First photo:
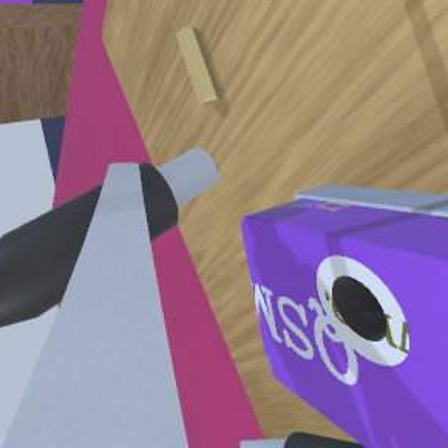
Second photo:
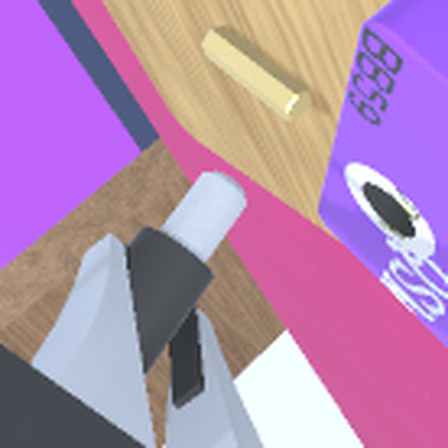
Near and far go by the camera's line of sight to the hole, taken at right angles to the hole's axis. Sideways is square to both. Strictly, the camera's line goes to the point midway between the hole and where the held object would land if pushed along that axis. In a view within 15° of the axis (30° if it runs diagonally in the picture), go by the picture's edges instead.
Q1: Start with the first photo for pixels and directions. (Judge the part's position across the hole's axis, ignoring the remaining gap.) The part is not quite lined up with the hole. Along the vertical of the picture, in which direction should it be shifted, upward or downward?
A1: Downward
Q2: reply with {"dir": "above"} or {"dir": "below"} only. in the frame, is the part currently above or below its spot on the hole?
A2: {"dir": "above"}
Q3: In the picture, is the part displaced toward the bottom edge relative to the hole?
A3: No
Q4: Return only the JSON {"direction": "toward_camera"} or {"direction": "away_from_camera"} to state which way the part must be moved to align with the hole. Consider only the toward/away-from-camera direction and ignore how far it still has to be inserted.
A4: {"direction": "toward_camera"}
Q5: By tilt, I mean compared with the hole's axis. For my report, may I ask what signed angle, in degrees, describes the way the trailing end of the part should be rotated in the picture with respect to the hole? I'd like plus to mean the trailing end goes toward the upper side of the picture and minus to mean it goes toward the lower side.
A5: +14°
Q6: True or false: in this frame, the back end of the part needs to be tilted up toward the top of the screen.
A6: True
